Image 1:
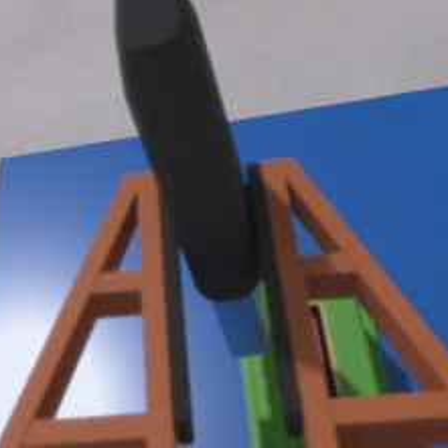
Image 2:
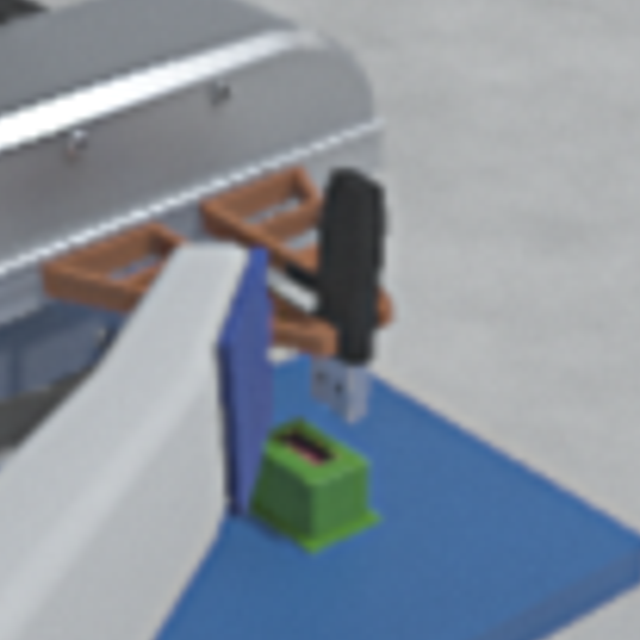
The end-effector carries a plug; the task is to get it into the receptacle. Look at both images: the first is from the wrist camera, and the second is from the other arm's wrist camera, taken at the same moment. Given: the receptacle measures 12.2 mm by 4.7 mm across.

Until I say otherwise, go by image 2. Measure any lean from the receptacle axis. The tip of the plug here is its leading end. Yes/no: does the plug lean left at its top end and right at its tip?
no
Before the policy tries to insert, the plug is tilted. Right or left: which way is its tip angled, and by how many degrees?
Left, 2.7 degrees
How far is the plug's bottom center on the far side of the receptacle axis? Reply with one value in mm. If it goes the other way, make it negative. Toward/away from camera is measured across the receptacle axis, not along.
2.5
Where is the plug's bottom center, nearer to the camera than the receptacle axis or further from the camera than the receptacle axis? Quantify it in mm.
further, 2.5 mm
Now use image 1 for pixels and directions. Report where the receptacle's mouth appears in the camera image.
(308, 353)
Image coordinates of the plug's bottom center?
(245, 308)
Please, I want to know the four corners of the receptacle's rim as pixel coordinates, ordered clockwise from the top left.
(279, 308), (318, 303), (339, 402), (296, 407)
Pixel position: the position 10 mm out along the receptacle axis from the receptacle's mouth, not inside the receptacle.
(298, 307)
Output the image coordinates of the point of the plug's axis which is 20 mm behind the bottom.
(209, 198)
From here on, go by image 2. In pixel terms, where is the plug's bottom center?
(337, 405)
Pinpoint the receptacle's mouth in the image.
(306, 448)
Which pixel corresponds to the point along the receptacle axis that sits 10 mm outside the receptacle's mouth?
(307, 403)
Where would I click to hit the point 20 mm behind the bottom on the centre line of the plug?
(345, 313)
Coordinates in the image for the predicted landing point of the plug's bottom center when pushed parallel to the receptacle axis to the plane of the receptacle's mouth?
(336, 442)
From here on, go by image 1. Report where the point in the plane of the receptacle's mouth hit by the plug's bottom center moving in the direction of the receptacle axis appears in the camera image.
(255, 345)
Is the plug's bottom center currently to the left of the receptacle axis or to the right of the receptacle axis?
left
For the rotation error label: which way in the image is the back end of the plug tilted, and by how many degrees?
Left, 2.0°
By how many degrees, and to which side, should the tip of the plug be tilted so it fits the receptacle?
2.0° to the left
